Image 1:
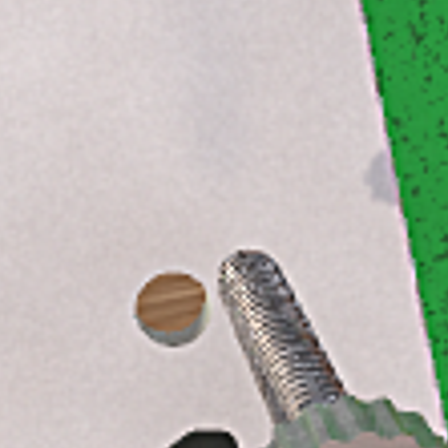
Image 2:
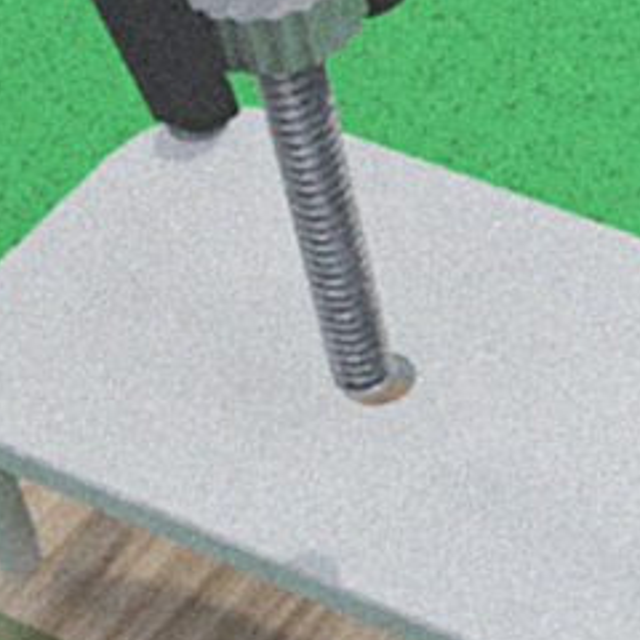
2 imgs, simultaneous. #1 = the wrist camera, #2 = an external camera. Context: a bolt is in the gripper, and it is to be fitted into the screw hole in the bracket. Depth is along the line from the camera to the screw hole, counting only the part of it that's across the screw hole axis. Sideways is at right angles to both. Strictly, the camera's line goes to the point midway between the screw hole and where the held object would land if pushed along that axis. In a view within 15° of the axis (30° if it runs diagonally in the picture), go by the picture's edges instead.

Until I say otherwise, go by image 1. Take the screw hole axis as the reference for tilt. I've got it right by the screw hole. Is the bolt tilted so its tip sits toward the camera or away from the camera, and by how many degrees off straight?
Tip toward the camera, 2°
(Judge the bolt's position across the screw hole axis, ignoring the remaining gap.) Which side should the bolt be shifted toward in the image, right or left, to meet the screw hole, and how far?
Left, 7.5 mm
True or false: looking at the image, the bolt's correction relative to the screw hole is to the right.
False
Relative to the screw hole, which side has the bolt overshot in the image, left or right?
Right
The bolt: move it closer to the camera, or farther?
Farther
